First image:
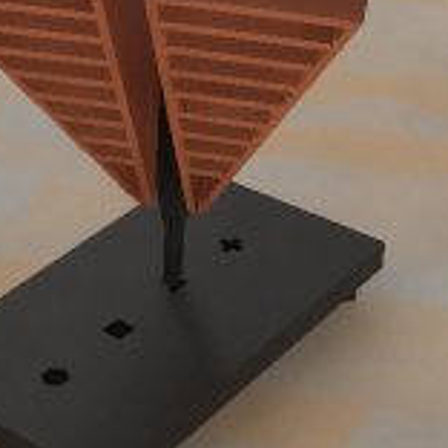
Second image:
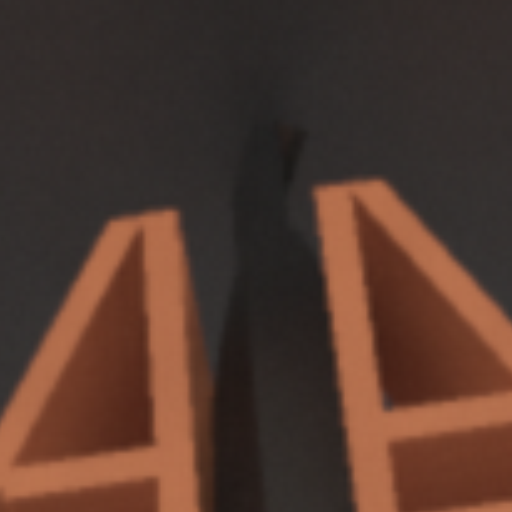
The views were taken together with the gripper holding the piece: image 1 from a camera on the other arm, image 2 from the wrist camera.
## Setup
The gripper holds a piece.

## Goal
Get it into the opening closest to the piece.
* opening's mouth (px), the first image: (177, 285)
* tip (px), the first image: (172, 279)
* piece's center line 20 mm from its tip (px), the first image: (176, 191)
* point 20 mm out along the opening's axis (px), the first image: (177, 197)
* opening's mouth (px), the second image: (278, 167)
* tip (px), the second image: (254, 162)
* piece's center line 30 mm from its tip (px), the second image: (277, 420)
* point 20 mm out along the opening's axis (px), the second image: (280, 335)
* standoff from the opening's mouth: 1 mm
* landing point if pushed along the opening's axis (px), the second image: (254, 156)
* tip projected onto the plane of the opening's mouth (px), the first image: (172, 282)

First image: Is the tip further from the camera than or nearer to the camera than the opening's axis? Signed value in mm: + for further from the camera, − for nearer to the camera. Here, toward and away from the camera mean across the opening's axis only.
+1

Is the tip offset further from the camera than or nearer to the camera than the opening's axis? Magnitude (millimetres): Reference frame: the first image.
further, 1 mm

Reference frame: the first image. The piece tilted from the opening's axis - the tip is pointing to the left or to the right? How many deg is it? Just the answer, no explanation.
left, 2.3°

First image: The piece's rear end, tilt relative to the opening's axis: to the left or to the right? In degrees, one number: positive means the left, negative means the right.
-2.3

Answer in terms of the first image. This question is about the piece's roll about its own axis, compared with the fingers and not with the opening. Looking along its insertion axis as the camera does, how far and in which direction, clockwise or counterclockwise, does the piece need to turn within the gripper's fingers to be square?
It needs to turn 22.7° counterclockwise in the fingers.

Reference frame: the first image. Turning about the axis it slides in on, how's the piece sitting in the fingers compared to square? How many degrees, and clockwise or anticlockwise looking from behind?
22.7 degrees clockwise

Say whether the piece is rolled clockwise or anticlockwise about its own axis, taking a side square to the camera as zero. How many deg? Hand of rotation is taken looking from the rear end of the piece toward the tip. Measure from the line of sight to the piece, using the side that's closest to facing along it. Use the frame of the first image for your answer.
Can't tell exactly from this view: probably between 65.0° clockwise and 15.0° clockwise. A closer look or another angle would help.

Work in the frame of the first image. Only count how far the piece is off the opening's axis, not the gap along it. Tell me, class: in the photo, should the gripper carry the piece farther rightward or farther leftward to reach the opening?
It should carry it farther rightward.

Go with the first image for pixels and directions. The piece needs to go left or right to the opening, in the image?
Right

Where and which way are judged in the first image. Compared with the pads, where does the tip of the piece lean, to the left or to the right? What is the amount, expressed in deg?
left, 0.3°

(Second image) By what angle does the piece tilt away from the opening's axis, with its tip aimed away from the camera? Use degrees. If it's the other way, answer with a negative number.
+1.0

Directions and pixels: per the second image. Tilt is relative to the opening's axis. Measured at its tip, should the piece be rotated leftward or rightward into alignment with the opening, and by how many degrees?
Rightward, 2.1°

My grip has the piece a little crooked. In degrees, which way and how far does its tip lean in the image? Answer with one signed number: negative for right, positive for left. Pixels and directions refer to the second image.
2.1°
